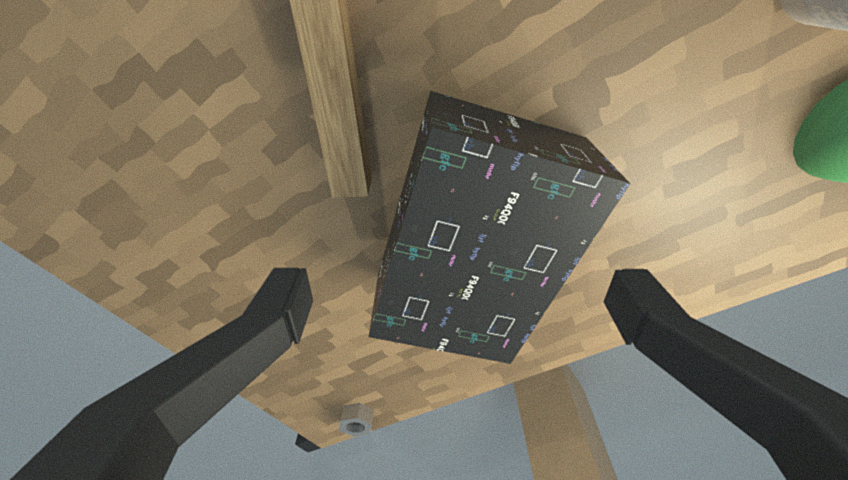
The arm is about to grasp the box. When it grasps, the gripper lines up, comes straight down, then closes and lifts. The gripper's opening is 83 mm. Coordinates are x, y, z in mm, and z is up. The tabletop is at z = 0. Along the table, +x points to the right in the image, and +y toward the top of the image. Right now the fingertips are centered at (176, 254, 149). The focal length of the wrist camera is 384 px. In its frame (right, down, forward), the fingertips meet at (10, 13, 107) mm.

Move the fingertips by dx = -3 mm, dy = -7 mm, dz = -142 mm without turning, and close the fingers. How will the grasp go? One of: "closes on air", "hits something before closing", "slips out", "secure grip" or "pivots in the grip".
hits something before closing

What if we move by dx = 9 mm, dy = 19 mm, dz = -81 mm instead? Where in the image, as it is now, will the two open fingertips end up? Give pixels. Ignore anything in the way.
(371, 121) and (567, 122)

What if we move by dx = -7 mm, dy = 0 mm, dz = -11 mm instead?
(296, 259) and (571, 260)

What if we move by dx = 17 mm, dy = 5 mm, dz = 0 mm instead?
(370, 271) and (677, 272)

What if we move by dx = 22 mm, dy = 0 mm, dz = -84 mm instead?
(402, 161) and (584, 161)
